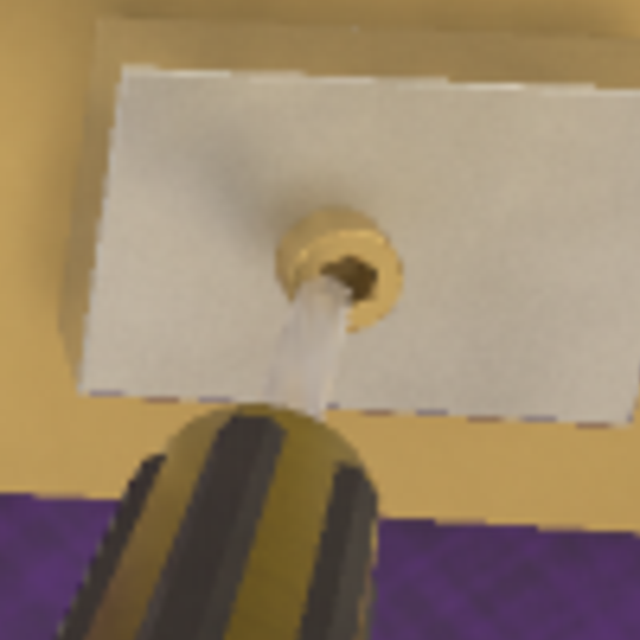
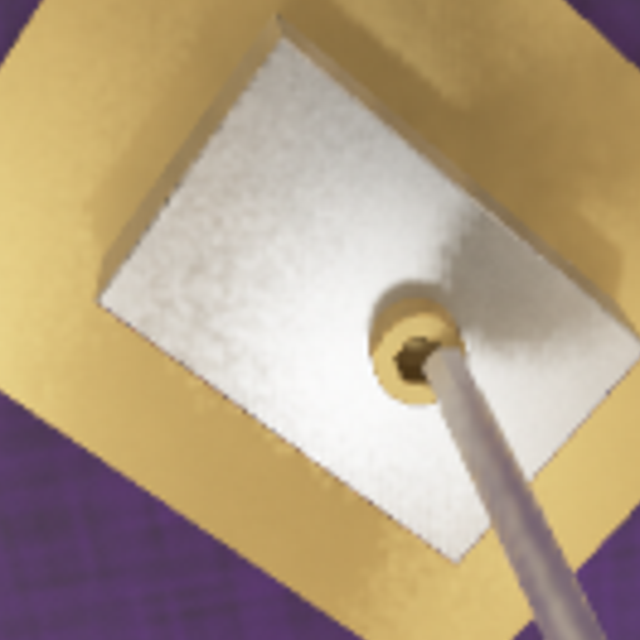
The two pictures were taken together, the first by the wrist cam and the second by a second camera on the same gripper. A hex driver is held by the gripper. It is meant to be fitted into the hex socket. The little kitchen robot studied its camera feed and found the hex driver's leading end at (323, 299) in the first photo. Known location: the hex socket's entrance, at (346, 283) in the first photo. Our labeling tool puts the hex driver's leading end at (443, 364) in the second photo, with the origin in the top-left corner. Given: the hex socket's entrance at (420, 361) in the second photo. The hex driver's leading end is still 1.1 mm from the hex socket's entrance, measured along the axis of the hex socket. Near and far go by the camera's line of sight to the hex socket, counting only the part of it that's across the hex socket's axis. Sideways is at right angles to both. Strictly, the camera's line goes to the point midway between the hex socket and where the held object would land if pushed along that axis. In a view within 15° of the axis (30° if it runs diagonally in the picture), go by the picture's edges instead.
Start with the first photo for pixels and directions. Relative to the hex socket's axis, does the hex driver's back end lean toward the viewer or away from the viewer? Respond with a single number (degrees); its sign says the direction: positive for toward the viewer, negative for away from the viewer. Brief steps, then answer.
Leading end at (323, 299)
50 mm back along its center line: (287, 417)
If it were straight, that would be at (428, 482)
The difference has a component of 108.7 px toward the viewer
At about 8.32 px/mm, that's 108.7 / 8.32 = 13.1 mm
Its back end leans asin(13.1 / 50) = 15° that way, so its leading end points away from the viewer
Answer: +15

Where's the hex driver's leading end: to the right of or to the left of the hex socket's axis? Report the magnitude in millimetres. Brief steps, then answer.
Leading end at (323, 299), hex socket at (346, 283)
Gap along the axis ≈ 1.1 mm
Pushed straight in, it lands at (321, 296)
Its miss has a component of 28.0 px to the left
Scale that way ≈ 8.36 px/mm
Offset = 28.0 / 8.36 = 3.3 mm
Answer: left, 3.3 mm

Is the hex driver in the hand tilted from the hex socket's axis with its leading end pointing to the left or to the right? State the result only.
right

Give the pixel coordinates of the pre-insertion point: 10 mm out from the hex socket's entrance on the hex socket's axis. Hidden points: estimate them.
(365, 314)

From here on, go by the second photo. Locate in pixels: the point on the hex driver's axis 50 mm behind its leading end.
(548, 582)

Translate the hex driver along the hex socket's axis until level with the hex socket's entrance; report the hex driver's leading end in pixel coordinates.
(442, 362)

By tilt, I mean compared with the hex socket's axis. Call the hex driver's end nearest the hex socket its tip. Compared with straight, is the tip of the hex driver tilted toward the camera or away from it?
The tip is tilted 18° toward the camera.

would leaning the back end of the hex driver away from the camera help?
no
